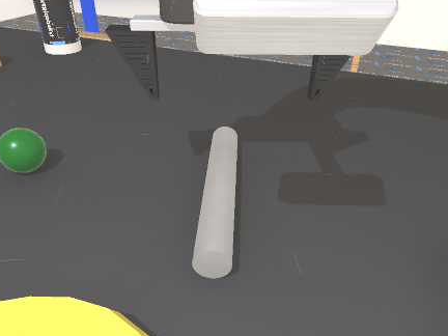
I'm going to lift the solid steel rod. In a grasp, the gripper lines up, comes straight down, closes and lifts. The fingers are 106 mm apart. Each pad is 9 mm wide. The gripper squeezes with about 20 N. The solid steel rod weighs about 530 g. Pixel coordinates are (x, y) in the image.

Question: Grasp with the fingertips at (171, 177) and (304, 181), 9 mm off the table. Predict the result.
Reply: It's held firmly, and lifts cleanly.
